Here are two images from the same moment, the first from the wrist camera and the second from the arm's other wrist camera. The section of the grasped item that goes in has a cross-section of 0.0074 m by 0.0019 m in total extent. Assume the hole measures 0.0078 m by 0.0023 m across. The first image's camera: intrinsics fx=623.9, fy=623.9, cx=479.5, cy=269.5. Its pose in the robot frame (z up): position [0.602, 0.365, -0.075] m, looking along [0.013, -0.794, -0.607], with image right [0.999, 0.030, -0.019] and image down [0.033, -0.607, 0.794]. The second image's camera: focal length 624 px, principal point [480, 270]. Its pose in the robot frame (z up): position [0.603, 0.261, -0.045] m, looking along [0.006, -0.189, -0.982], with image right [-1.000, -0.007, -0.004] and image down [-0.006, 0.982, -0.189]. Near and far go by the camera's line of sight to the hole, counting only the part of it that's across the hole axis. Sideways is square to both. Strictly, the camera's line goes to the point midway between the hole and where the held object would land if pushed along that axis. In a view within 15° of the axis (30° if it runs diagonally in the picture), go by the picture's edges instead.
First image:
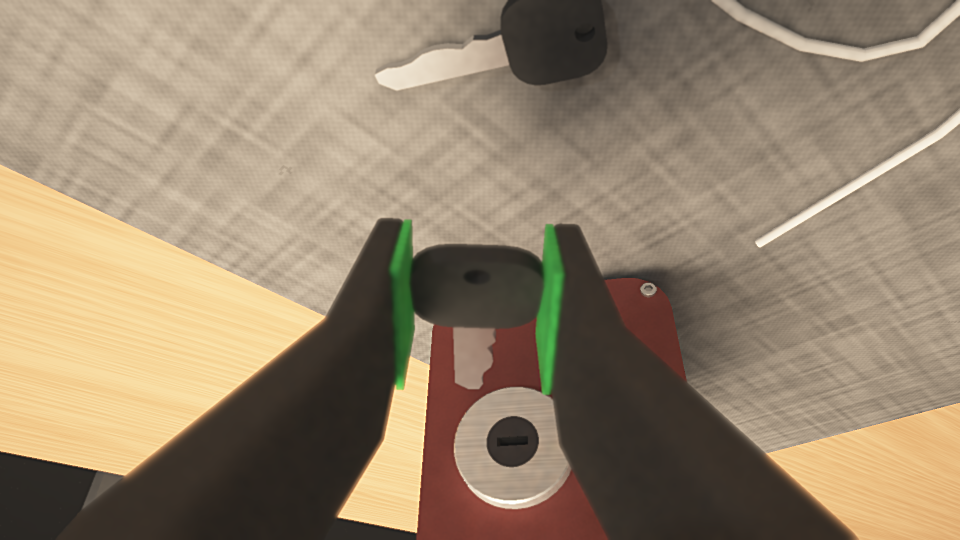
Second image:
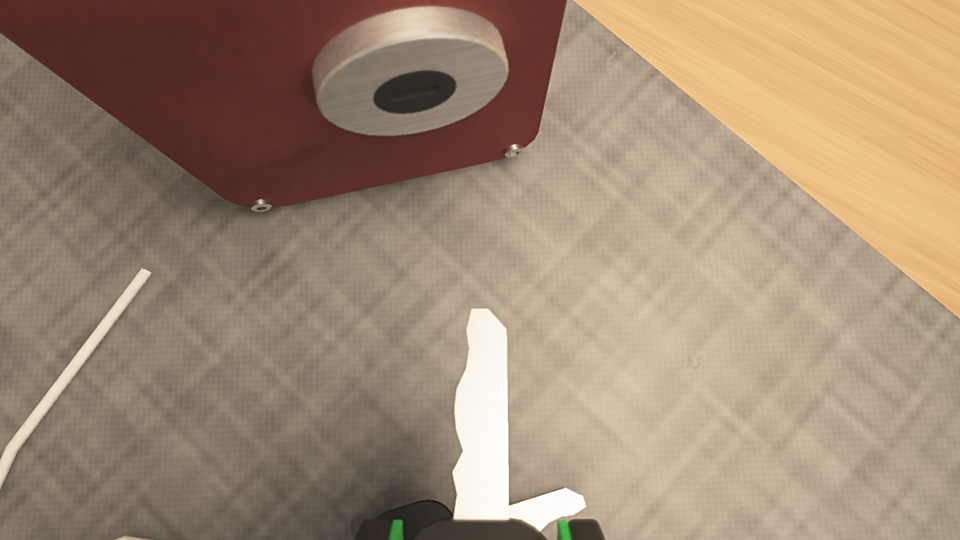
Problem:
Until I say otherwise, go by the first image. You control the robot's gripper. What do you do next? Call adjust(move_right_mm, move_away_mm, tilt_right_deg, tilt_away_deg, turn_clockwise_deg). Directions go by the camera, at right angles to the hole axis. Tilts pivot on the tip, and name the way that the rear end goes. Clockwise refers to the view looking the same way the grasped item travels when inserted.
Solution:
adjust(3.0, 1.3, -10, 9, -1)
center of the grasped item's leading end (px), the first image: [473, 384]
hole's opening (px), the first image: [512, 441]
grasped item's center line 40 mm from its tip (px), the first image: [476, 282]
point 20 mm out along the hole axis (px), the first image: [498, 406]
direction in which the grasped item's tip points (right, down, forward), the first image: [-0.02, 0.54, 0.84]
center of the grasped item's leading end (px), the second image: [480, 310]
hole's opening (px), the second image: [415, 93]
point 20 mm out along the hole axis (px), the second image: [441, 212]
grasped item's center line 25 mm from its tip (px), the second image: [480, 495]
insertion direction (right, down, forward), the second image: [-0.22, -0.96, 0.19]
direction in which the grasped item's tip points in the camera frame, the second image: [0.00, -0.96, 0.27]
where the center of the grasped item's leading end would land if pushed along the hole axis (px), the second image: [428, 83]
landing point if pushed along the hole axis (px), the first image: [503, 450]

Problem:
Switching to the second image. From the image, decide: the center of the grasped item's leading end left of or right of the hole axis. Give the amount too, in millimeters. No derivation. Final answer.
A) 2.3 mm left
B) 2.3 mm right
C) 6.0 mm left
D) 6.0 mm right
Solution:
B

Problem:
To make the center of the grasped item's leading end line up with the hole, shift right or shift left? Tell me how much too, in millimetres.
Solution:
left, 2.3 mm
